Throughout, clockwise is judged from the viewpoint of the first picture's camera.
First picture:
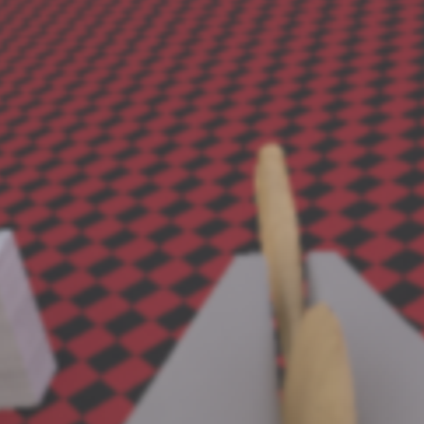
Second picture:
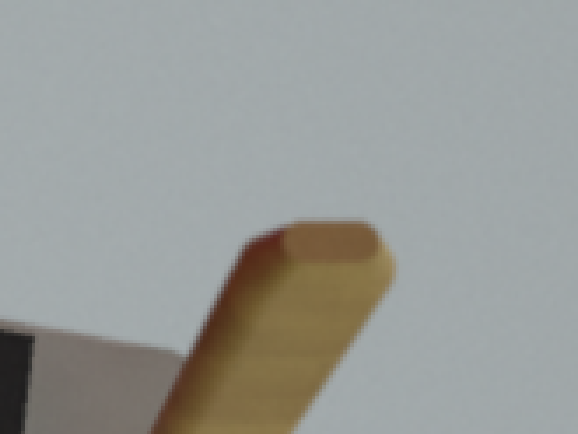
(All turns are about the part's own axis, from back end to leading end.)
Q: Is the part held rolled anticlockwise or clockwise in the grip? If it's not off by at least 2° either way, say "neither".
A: Clockwise
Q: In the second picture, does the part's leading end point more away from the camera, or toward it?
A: Toward
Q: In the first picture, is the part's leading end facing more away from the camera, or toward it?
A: Away
